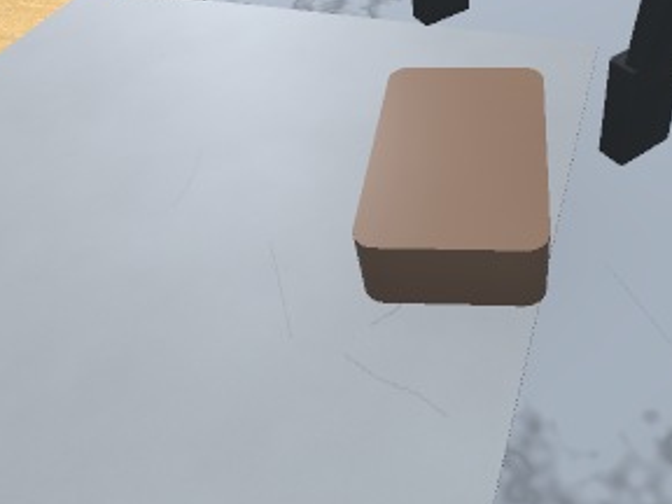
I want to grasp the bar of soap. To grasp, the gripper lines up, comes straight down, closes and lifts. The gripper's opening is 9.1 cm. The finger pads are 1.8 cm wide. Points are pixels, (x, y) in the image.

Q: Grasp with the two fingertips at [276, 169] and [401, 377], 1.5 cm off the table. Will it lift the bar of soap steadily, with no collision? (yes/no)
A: no
